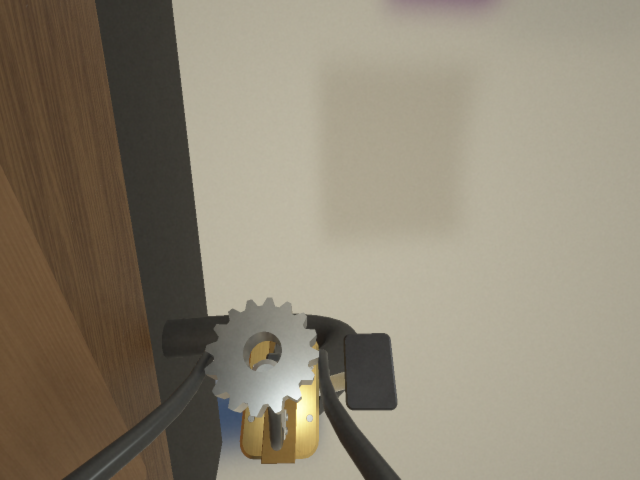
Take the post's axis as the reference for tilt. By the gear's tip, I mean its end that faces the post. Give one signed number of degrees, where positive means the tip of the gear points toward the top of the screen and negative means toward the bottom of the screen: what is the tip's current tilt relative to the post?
-3

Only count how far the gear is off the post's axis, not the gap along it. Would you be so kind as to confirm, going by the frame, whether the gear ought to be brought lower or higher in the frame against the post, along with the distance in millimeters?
Lower, 6.0 mm
